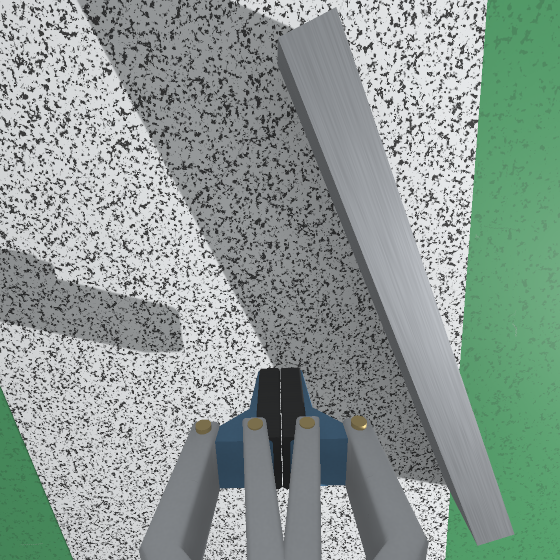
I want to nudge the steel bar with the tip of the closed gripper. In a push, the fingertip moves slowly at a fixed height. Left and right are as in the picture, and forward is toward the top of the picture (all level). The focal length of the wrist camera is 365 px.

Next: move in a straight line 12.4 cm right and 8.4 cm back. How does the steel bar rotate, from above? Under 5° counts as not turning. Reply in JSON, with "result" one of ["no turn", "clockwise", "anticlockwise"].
{"result": "anticlockwise"}

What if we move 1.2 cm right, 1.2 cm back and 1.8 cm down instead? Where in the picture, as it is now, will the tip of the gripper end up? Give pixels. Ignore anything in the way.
(306, 387)

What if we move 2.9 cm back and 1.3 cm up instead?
(280, 477)

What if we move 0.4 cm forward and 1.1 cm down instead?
(280, 365)

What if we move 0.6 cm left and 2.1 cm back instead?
(265, 433)

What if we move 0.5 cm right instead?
(294, 390)
